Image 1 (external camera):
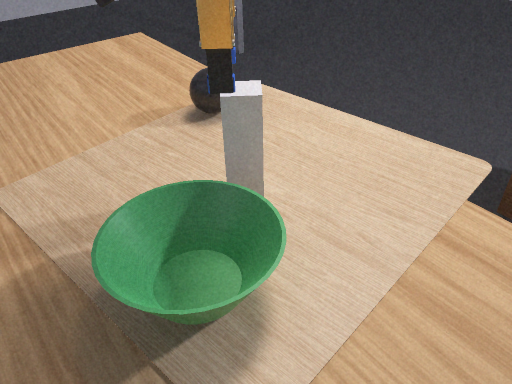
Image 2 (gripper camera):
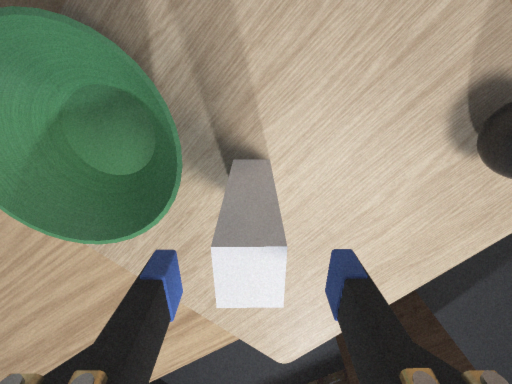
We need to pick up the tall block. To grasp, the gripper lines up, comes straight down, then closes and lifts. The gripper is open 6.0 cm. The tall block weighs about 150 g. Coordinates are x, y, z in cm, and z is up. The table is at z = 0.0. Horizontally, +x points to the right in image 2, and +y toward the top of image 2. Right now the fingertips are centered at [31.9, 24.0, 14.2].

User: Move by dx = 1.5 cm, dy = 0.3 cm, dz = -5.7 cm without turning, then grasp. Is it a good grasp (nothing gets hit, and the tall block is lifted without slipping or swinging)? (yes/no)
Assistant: no
